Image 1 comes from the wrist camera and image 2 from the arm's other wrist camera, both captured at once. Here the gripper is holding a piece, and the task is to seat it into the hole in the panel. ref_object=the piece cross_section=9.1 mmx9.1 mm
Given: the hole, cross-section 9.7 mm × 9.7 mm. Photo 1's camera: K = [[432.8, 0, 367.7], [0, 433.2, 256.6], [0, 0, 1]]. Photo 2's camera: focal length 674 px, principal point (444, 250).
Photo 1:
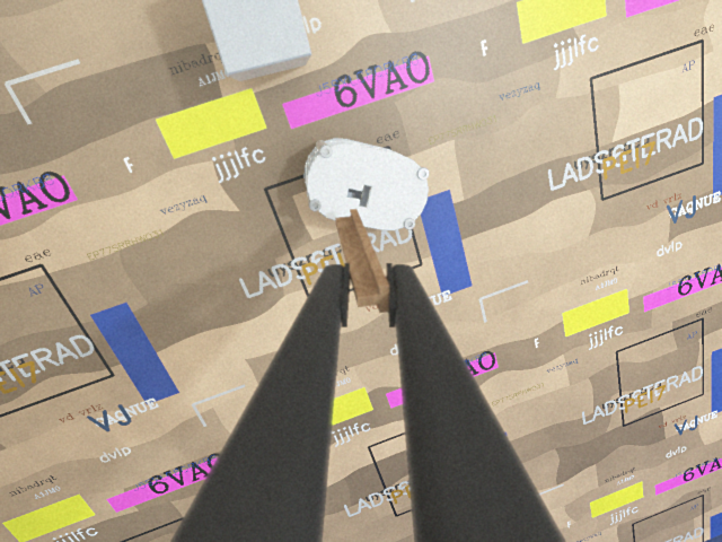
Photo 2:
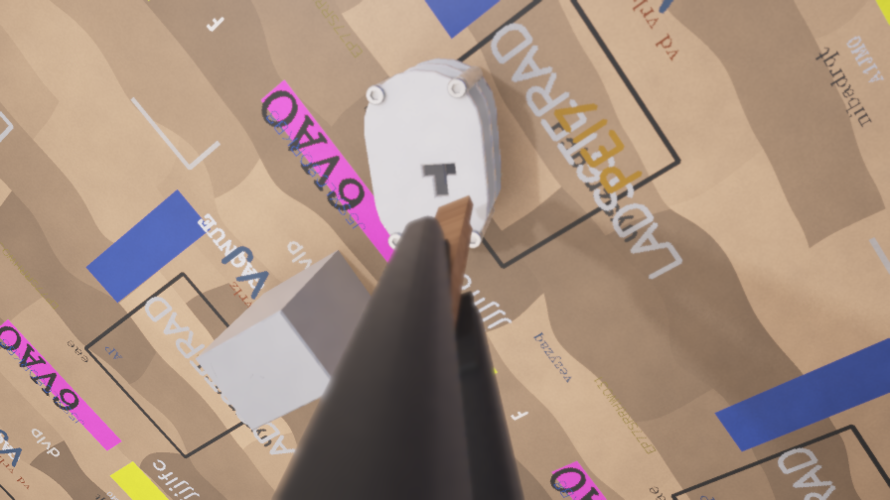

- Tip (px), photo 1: (346, 219)
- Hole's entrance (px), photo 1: (358, 195)
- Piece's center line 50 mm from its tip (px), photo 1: (366, 279)
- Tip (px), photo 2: (460, 215)
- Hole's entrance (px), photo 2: (440, 180)
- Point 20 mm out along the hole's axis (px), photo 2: (423, 202)
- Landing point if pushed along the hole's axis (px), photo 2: (470, 198)
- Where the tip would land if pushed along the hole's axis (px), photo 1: (341, 211)
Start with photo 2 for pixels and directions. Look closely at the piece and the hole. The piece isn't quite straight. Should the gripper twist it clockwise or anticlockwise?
clockwise
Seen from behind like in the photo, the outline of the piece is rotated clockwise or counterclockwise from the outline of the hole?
counterclockwise
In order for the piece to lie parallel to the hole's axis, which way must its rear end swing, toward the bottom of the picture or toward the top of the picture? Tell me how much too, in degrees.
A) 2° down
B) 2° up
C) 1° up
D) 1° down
A
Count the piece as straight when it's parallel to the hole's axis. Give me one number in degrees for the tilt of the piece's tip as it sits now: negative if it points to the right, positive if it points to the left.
+7°
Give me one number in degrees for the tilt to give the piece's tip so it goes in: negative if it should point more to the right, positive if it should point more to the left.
-7°
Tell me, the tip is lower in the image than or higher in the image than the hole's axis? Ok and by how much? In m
Lower, 0.005 m
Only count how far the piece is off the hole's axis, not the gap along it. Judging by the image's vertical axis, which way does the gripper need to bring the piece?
Up
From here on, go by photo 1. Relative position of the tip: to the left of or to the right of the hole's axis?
Left
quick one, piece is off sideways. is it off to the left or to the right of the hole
to the left
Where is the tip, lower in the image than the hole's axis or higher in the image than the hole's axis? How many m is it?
Lower, 0.007 m
